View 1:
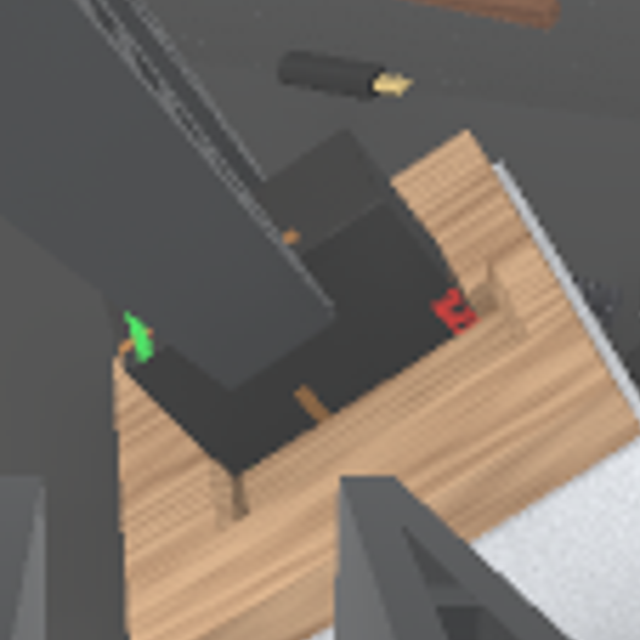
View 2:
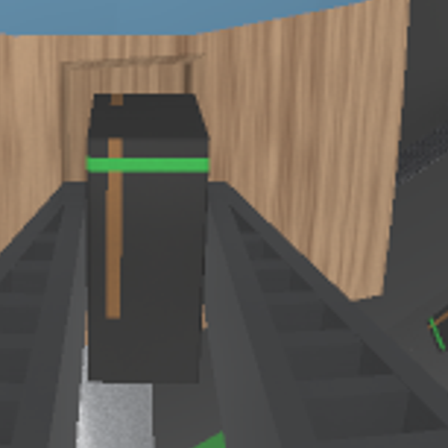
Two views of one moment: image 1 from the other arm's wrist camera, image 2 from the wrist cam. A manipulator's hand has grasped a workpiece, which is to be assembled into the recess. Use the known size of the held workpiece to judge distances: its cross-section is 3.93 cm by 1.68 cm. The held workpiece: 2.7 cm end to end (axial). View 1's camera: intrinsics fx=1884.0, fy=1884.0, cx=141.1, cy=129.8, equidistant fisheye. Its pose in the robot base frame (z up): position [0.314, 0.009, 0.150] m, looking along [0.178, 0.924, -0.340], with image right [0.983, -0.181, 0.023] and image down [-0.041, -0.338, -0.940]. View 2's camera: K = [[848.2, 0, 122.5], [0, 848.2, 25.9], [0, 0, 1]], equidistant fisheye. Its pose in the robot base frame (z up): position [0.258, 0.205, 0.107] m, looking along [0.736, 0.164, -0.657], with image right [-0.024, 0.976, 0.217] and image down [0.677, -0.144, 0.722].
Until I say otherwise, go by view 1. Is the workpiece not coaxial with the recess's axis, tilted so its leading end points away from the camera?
yes
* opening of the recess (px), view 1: (357, 391)
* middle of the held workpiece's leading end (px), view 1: (339, 363)
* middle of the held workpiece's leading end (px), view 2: (142, 203)
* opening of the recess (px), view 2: (134, 191)
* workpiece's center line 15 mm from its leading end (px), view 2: (144, 238)
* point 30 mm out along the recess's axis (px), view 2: (192, 262)
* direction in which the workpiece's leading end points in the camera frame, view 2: [0.00, -0.16, 0.99]
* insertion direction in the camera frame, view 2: [-0.27, -0.17, 0.95]
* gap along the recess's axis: 5.2 mm
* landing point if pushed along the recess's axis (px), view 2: (134, 193)
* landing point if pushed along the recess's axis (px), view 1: (359, 390)
